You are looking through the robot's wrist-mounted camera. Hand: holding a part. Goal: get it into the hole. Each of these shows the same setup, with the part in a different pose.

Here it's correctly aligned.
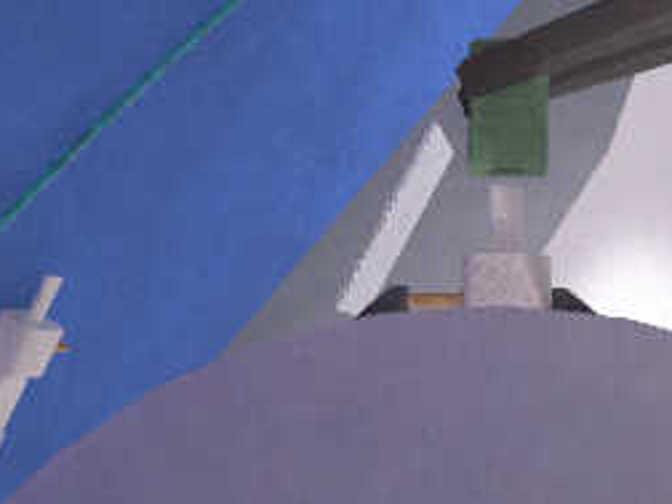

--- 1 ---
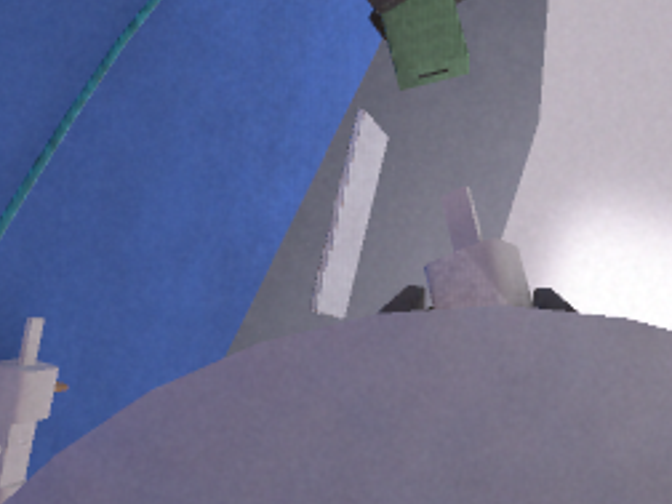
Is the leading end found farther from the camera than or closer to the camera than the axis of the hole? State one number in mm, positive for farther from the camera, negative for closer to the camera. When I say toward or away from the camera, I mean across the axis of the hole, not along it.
-2
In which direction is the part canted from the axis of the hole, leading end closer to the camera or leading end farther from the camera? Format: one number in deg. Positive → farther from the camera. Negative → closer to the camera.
10
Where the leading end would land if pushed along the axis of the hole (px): (423, 71)

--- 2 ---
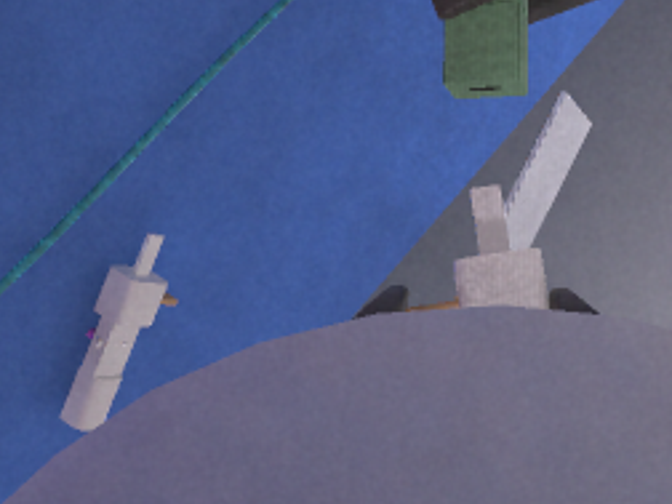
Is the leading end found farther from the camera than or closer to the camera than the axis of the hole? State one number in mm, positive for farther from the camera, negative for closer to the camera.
-1
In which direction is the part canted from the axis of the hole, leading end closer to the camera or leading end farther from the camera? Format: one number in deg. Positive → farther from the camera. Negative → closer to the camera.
2
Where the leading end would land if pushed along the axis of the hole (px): (485, 87)
